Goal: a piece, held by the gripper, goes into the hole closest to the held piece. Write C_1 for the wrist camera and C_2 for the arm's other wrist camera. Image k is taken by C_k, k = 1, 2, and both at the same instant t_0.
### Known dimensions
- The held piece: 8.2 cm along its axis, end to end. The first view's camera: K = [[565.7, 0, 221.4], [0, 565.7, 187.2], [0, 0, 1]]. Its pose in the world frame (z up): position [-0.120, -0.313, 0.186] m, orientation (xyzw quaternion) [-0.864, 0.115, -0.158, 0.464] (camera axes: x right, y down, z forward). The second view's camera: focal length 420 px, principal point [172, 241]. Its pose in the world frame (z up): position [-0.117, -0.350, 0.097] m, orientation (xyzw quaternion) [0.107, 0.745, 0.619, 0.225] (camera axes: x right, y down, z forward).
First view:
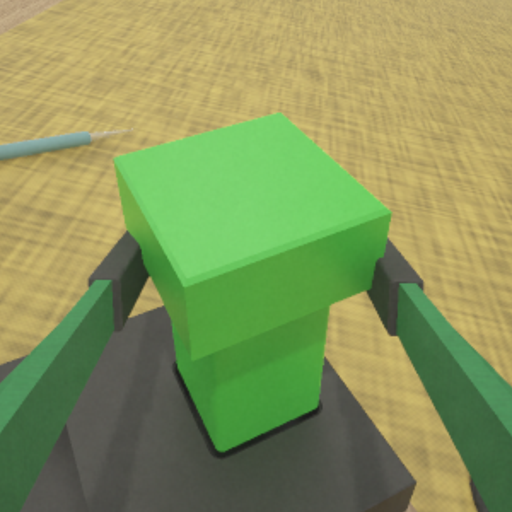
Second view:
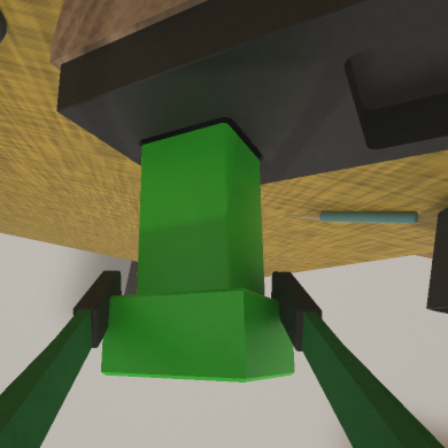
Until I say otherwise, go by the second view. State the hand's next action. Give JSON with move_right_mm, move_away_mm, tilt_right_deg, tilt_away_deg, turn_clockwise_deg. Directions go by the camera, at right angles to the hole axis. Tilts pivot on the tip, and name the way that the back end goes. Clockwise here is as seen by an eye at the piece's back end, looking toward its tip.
{"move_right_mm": 0.3, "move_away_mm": 0.0, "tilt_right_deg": 0, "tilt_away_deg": 0, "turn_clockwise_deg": 0}
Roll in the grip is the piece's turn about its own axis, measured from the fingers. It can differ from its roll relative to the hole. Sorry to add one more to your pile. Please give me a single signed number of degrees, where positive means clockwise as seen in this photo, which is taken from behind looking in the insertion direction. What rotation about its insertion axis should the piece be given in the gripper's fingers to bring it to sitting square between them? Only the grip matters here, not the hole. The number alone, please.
27
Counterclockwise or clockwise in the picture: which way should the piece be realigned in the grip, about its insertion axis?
clockwise
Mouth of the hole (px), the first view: [244, 385]
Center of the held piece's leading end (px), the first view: [245, 383]
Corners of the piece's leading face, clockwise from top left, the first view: [175, 362], [267, 325], [320, 406], [218, 454]
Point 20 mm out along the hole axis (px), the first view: [243, 346]
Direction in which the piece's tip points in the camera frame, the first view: [0.03, 0.79, 0.61]
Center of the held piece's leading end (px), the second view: [202, 154]
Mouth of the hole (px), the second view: [203, 151]
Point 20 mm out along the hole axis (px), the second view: [203, 199]
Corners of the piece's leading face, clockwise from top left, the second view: [139, 145], [226, 121], [260, 161], [184, 178]
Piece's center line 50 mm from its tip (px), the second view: [203, 282]
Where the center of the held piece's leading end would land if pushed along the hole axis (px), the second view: [202, 151]
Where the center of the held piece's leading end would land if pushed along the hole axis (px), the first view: [245, 385]
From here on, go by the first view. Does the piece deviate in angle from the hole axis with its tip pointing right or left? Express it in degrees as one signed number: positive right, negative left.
0
